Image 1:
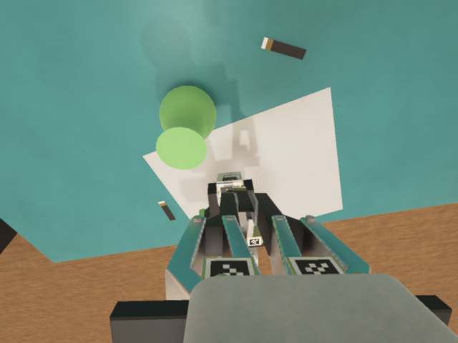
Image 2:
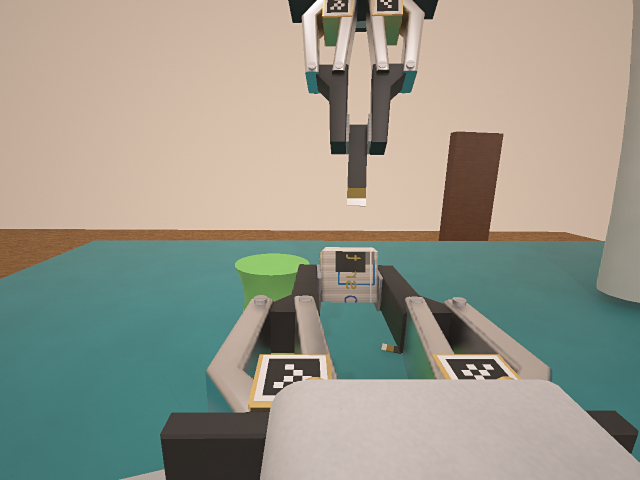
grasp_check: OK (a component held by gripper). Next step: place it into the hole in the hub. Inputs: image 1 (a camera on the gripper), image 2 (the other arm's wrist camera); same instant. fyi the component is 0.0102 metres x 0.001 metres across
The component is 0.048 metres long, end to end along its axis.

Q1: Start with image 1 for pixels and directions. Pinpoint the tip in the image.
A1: [239, 187]

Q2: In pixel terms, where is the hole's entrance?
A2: [232, 190]

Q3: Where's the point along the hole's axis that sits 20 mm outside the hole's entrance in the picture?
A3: [233, 201]

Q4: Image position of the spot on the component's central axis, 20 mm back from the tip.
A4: [241, 195]

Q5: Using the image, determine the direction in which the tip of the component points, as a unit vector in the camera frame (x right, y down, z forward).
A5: [-0.05, -0.25, 0.97]

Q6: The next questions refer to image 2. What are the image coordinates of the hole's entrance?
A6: [348, 249]

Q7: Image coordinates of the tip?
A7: [356, 205]

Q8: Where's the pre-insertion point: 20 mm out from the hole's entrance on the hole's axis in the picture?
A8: [348, 208]

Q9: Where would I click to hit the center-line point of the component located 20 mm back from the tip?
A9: [357, 170]

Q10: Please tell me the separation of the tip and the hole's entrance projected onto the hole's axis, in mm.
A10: 24.4

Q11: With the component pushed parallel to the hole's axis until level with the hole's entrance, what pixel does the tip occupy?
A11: [356, 251]

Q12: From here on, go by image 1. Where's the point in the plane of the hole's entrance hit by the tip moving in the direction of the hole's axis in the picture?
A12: [237, 175]

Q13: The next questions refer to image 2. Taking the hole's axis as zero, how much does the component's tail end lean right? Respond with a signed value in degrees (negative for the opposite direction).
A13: 1

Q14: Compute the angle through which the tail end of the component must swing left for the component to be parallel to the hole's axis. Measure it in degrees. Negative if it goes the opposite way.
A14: 1

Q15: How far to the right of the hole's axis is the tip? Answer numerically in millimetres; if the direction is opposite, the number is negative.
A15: 3.7

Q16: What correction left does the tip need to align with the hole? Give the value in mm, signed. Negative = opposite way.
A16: 3.7

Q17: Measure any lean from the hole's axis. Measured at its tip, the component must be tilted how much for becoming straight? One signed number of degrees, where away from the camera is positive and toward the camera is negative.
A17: +6°

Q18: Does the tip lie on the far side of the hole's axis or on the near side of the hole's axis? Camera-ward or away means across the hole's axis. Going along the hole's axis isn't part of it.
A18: far side

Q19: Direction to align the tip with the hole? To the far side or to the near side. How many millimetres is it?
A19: 15.1 mm to the near side

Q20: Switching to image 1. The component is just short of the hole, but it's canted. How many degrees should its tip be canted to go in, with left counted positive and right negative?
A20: -2°

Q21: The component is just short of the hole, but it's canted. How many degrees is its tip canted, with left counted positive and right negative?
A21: +2°
